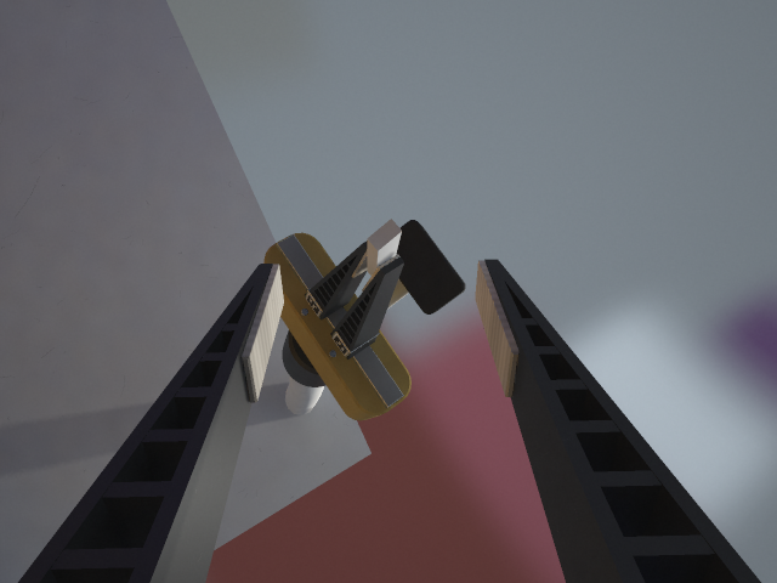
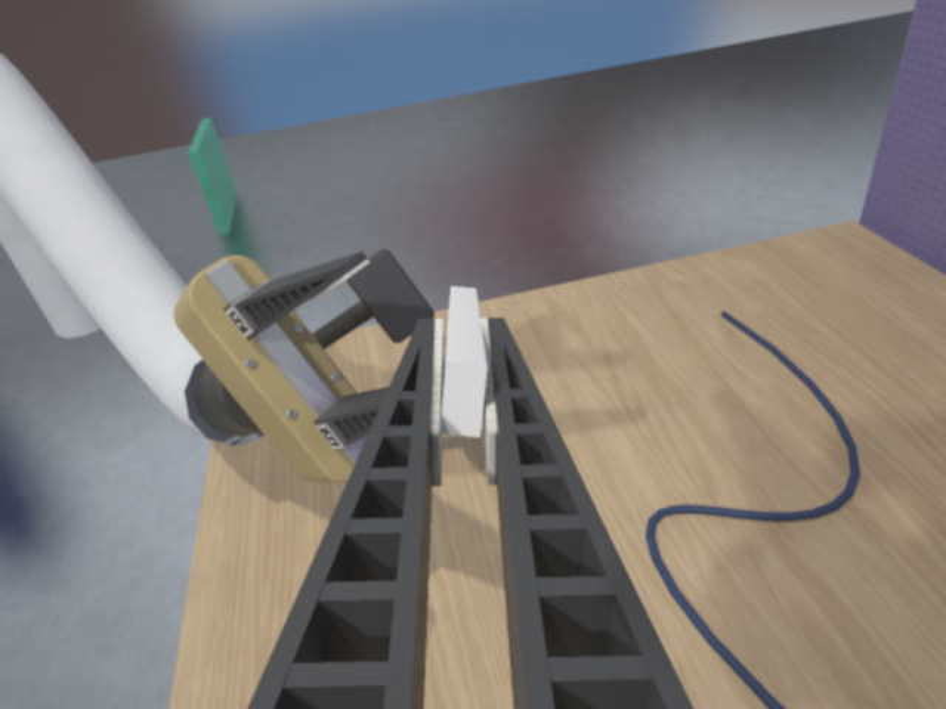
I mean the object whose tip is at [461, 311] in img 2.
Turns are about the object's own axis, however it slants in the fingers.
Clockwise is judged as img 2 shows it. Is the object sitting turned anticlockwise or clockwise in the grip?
Clockwise
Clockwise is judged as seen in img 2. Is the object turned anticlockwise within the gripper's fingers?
No
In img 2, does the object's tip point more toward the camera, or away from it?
Away
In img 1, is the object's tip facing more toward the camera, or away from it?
Toward
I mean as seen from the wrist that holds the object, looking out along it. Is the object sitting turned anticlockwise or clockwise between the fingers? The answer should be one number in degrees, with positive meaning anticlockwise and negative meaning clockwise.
-6
